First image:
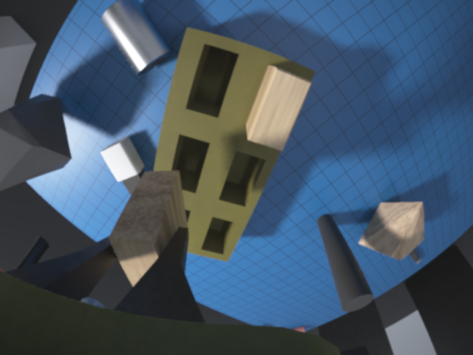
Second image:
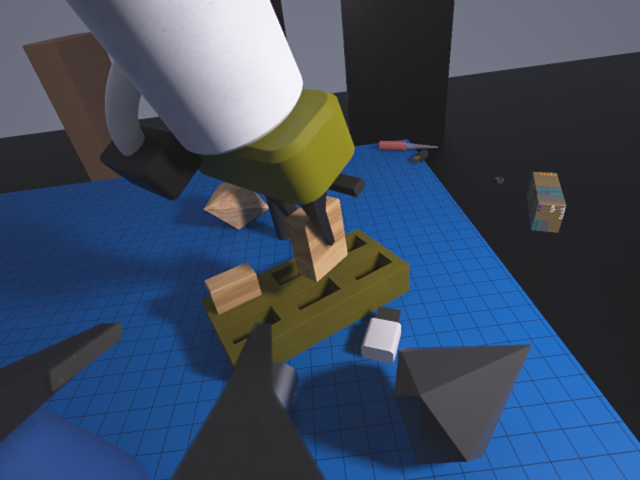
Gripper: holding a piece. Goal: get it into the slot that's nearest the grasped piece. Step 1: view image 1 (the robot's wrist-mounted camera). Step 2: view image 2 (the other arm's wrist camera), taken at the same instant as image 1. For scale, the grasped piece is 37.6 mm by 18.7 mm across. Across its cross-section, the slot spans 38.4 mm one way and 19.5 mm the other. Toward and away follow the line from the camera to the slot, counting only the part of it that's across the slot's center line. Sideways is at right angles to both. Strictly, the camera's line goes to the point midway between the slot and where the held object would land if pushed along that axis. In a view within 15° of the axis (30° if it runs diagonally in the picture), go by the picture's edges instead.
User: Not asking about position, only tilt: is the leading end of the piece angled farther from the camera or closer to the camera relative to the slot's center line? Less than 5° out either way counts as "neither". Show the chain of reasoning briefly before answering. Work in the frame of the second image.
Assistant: If it were straight, the piece would be seen about 51° from end-on
It's seen about 53° from end-on
Its tail end leans 53 - 51 = 2° farther from the camera, so its leading end points closer to the camera
Answer: neither

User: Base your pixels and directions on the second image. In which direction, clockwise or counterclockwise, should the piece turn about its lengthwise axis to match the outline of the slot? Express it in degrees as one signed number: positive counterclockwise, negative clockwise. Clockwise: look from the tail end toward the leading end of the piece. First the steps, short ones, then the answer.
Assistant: Across its leading end, its midline runs from [308, 278] to [337, 252]
Matched to the slot, that would run from [304, 275] to [342, 255]
So it's rolled about 18° counterclockwise
Answer: -18

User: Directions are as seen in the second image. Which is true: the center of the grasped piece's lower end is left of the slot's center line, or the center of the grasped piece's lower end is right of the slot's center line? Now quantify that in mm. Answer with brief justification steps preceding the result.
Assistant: Leading end at [323, 265], slot at [314, 292]
Gap along the axis ≈ 27.0 mm
Pushed straight in, it lands at [327, 290]
Its miss has a component of 12.7 px right
Scale that way ≈ 1.23 px/mm
Offset = 12.7 / 1.23 = 10.3 mm
Answer: 10.3 mm right
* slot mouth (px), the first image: [187, 165]
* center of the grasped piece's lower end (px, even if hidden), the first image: [167, 199]
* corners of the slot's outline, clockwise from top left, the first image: [179, 134], [210, 143], [195, 193], [168, 185]
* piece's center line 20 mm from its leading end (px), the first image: [159, 223]
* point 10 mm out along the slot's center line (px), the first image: [184, 173]
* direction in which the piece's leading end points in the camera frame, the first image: [-0.05, -0.50, 0.87]
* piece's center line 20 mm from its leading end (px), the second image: [319, 244]
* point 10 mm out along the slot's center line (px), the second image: [313, 283]
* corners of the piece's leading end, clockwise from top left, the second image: [300, 274], [329, 250], [346, 255], [317, 281]
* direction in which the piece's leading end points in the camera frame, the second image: [0.16, 0.82, 0.54]
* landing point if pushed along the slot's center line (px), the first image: [177, 175]
